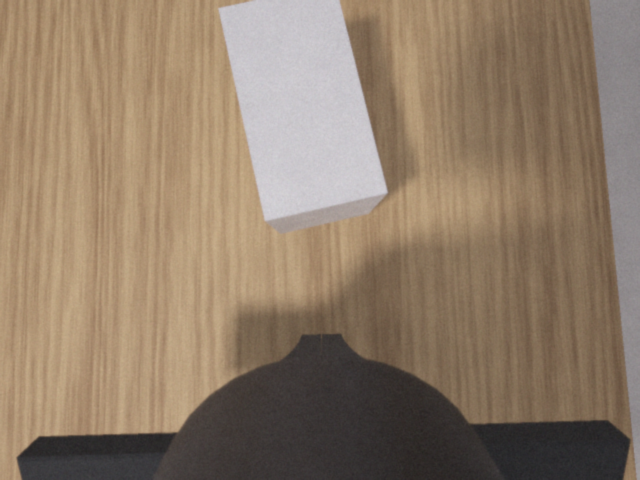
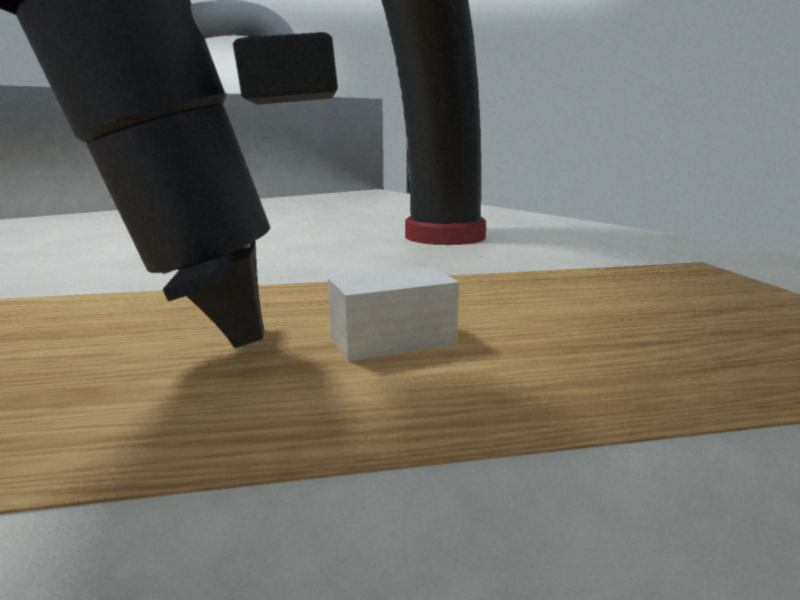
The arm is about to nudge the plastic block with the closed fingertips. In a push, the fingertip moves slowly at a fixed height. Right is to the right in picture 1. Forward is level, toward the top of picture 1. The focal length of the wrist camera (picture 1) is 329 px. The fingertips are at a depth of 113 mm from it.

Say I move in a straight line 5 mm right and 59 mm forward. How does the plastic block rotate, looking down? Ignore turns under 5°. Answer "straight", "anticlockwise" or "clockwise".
anticlockwise

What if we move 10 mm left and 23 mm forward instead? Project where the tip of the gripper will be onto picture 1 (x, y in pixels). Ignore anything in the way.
[294, 285]
